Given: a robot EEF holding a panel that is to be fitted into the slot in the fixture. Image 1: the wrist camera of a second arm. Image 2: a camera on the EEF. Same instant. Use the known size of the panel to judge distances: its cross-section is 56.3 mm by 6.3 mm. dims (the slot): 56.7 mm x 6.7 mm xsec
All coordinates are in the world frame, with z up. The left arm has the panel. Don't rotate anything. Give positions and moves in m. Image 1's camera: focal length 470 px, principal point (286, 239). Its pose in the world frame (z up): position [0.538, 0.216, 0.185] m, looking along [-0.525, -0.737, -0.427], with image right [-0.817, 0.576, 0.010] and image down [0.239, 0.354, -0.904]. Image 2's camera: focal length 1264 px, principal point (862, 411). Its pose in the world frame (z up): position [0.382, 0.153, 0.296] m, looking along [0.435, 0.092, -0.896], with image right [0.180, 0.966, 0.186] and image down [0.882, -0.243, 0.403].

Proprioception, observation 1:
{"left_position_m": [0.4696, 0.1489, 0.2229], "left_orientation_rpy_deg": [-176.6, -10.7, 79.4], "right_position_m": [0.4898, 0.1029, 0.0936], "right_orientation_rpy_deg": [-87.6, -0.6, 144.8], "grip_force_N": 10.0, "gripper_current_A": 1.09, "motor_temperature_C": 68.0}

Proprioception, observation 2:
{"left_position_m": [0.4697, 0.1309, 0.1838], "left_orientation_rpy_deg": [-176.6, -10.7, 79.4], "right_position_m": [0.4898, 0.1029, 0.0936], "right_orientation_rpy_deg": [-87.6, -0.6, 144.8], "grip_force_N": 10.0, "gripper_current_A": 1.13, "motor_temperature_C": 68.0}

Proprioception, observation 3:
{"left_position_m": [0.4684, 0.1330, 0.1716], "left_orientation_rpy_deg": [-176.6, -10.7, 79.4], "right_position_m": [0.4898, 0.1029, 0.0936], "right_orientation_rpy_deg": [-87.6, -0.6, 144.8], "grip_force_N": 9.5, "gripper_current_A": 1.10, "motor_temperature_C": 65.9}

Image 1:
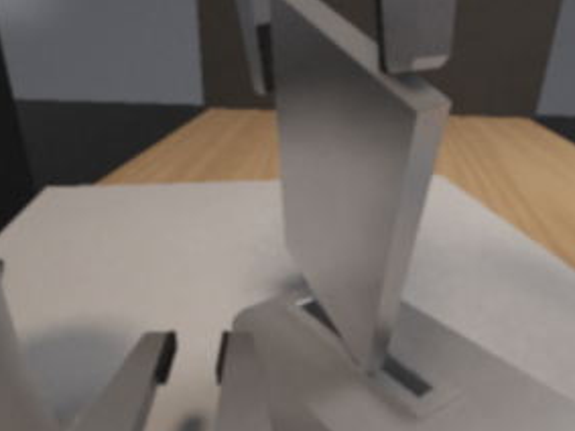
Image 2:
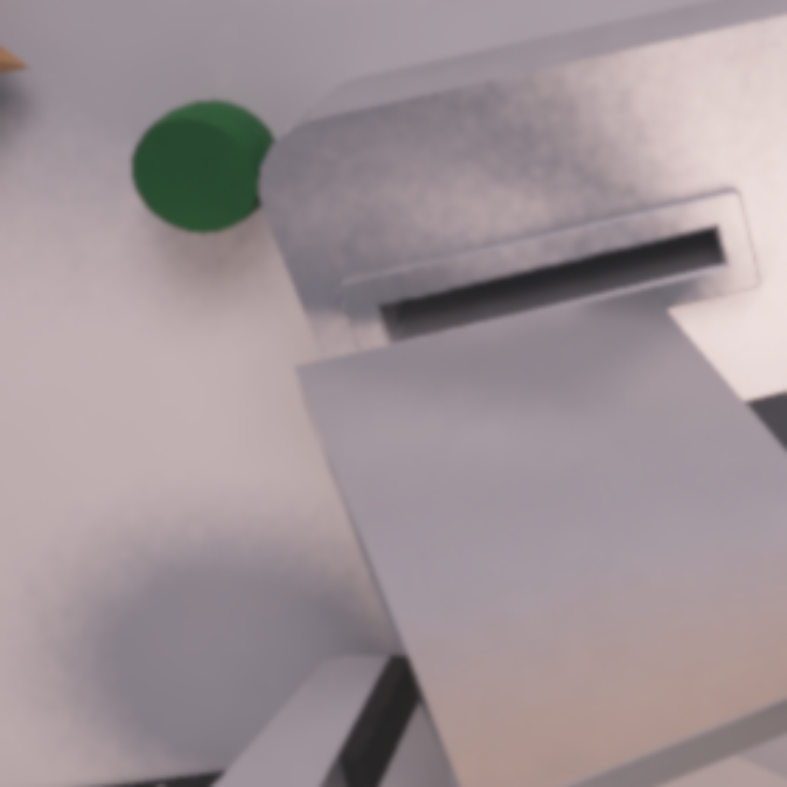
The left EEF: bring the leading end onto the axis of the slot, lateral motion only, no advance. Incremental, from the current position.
[-0.0029, 0.0119, 0.0000]
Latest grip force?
9.5 N
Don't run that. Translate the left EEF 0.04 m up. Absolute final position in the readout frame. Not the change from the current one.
[0.4684, 0.1330, 0.2116]
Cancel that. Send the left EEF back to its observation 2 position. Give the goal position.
[0.4697, 0.1309, 0.1838]
